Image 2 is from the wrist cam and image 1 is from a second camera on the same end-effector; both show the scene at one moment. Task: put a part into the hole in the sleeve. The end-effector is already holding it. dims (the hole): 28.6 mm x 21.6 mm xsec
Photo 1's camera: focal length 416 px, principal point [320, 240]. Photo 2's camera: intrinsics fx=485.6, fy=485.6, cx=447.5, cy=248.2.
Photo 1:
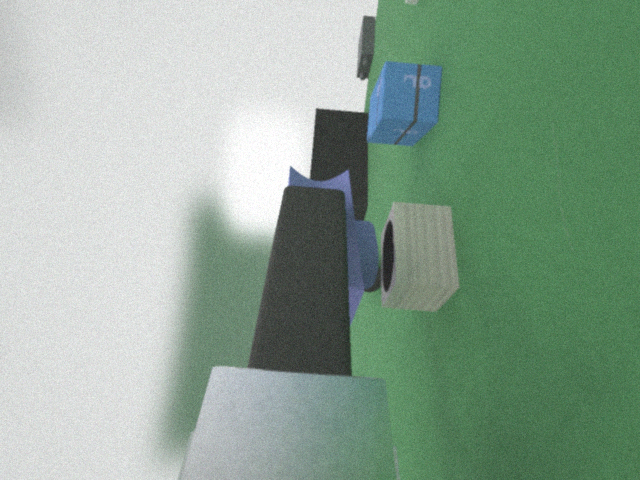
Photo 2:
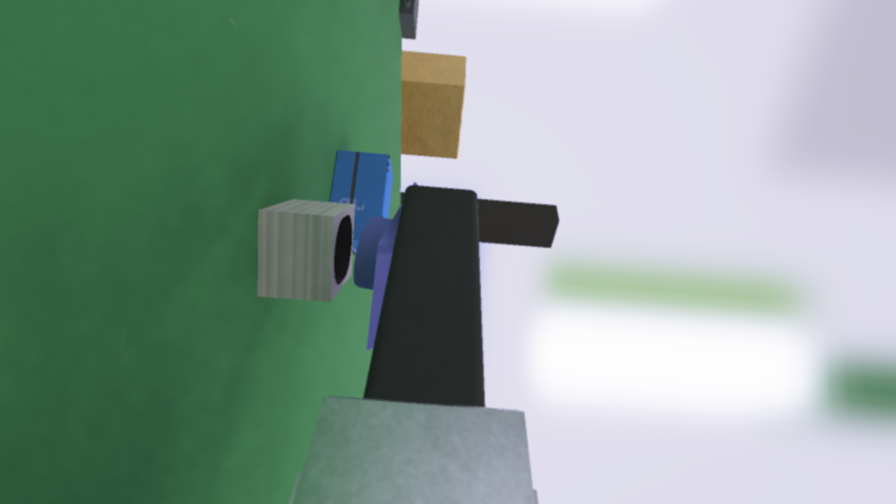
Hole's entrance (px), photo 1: [387, 255]
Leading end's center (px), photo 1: [370, 254]
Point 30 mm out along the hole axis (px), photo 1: [310, 249]
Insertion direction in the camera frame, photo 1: [1.00, 0.08, 0.02]
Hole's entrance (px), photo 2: [343, 248]
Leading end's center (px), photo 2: [364, 250]
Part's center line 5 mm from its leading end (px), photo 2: [379, 253]
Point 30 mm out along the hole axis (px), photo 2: [435, 256]
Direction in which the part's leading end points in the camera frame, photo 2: [-0.98, -0.18, 0.02]
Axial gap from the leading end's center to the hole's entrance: 7 mm
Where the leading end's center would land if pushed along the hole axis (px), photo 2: [343, 248]
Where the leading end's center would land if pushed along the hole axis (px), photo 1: [387, 255]

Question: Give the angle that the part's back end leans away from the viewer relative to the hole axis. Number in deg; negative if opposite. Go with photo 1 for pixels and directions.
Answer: -6

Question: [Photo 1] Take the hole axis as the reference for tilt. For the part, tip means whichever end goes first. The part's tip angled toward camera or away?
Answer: away

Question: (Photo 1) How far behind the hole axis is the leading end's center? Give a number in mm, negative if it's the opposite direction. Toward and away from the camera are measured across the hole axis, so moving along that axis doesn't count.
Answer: 0

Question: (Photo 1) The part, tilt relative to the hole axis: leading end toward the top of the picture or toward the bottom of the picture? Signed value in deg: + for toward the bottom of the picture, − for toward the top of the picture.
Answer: -1

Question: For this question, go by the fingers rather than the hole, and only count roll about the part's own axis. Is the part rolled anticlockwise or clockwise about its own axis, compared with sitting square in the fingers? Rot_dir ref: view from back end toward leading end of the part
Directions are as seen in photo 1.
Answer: Clockwise

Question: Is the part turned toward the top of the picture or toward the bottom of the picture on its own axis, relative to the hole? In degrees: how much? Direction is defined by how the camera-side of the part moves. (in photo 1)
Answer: Up, 13°

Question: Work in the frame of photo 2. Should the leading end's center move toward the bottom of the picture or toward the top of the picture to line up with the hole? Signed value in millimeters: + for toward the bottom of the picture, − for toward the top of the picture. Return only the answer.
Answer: 0

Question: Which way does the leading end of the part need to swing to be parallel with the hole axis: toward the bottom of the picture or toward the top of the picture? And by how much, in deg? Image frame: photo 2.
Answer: Down, 6°
